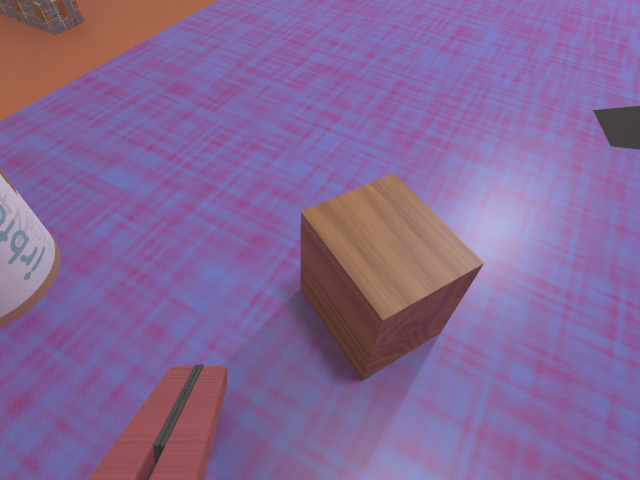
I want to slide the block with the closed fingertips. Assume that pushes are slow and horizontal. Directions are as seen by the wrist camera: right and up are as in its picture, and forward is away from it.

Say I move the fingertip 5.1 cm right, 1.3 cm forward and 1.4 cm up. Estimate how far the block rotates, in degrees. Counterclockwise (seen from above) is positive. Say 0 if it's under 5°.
21

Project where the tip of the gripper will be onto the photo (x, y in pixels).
(363, 320)

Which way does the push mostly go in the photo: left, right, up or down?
right

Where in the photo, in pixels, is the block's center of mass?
(377, 277)

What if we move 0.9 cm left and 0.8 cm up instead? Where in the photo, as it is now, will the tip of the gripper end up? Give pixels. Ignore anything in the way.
(170, 347)

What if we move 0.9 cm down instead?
(199, 403)

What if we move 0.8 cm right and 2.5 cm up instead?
(226, 289)

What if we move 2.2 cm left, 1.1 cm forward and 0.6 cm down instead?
(143, 379)
